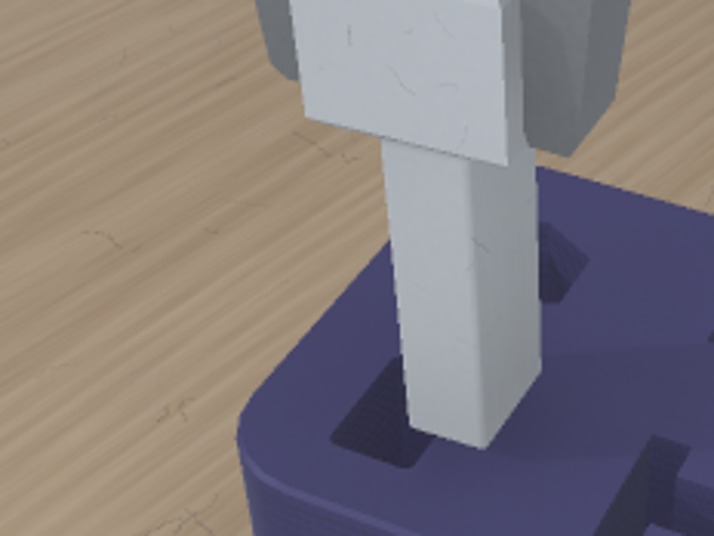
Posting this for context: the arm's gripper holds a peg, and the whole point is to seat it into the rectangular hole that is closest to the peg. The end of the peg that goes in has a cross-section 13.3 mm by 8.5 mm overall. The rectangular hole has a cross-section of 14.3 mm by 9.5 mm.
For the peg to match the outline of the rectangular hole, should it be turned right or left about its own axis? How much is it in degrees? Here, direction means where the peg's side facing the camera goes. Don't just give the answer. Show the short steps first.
Across its lower end, its midline runs from (439, 385) to (514, 407)
Matched to the rectangular hole, that would run from (439, 385) to (514, 407)
So it's rolled about 0°
Answer: 0°
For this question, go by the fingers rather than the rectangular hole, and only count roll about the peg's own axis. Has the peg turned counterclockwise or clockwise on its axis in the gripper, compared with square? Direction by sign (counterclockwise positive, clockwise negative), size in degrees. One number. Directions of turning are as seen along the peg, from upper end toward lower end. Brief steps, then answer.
Across its lower end, its midline runs from (439, 385) to (514, 407)
Square in the fingers, that would run from (439, 385) to (514, 407)
So it's rolled about 0°
Answer: 0
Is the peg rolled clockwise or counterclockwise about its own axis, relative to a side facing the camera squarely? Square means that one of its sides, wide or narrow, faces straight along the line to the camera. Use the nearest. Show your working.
Across its lower end, its midline runs from (439, 385) to (514, 407)
Square to the camera, that would run from (434, 399) to (519, 393)
So it's rolled about 29° clockwise
Answer: Clockwise
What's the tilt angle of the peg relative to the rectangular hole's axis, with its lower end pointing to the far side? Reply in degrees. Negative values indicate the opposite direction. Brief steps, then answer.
Lower end at (476, 396)
30 mm back along its center line: (460, 138)
If it were straight, that would be at (469, 146)
The difference has a component of 8.2 px to the far side
At about 6.56 px/mm, that's 8.2 / 6.56 = 1.2 mm
Its upper end leans asin(1.2 / 30) = 2° that way, so its lower end points to the near side
Answer: -2
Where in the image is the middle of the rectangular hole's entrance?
(402, 410)
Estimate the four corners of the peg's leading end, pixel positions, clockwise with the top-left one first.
(469, 346), (543, 368), (484, 449), (407, 425)
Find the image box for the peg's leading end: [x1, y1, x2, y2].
[407, 346, 543, 449]
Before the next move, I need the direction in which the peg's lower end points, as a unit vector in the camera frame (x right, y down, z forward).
[0.00, 0.75, 0.66]
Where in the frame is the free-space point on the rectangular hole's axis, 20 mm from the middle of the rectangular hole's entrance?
(390, 254)
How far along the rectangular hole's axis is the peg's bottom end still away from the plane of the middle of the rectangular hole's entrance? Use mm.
2.0 mm
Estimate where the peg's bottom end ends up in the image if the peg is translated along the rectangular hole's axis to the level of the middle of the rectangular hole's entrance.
(477, 410)
